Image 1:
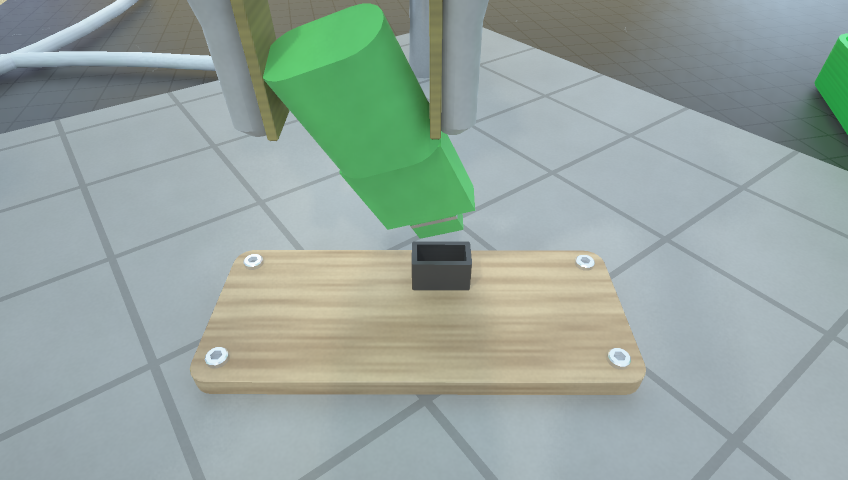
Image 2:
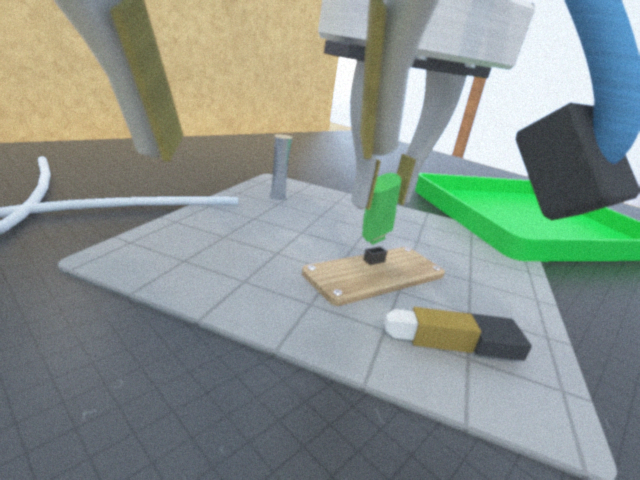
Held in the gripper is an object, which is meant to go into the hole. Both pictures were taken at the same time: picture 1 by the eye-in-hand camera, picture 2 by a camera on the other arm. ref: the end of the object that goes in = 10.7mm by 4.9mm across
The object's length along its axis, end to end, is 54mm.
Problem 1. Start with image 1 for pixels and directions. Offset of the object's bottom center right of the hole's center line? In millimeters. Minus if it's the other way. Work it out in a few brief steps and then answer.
Bottom at [441, 225], hole at [441, 252]
Gap along the axis ≈ 6.6 mm
Pushed straight in, it lands at [441, 247]
Its miss has a component of 0.6 px left
Scale that way ≈ 4.17 px/mm
Offset = 0.6 / 4.17 = 0.1 mm
Final answer: -0.1
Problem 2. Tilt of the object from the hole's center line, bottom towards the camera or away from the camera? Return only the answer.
Away
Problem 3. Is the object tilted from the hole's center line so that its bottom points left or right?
Right
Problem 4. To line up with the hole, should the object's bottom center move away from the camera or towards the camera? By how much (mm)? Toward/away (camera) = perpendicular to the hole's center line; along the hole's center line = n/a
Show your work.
Image 1: bottom at [441, 225], hole at [441, 252]
Image 2: bottom at [376, 240], hole at [376, 250]
Let g be the gap along the axis, d the offset away from image 1's camera, and s the offset to the right in image 1
s ≈ -0.2 mm
In image 1 it looks 6.2 mm out along the axis: 0.74 g + 0.67 d = 6.2
In image 2 it looks -1.5 mm across the axis (right is positive): -0.68 d + 0.74 s = -1.5
Solving: g = 6.6 mm, d = 2.0 mm
Final answer: Towards, 2.0 mm
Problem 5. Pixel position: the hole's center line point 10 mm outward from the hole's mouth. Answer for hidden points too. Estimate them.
[442, 219]
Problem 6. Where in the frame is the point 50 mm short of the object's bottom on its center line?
[331, 60]
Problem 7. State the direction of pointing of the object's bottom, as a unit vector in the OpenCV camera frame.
[0.37, 0.48, 0.80]
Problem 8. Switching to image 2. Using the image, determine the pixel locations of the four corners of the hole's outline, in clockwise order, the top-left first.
[367, 249], [380, 247], [385, 250], [372, 253]
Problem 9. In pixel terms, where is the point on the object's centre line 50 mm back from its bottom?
[383, 186]
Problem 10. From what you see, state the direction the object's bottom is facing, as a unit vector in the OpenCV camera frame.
[0.04, 0.62, 0.78]
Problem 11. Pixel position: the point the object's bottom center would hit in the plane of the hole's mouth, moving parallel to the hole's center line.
[374, 248]
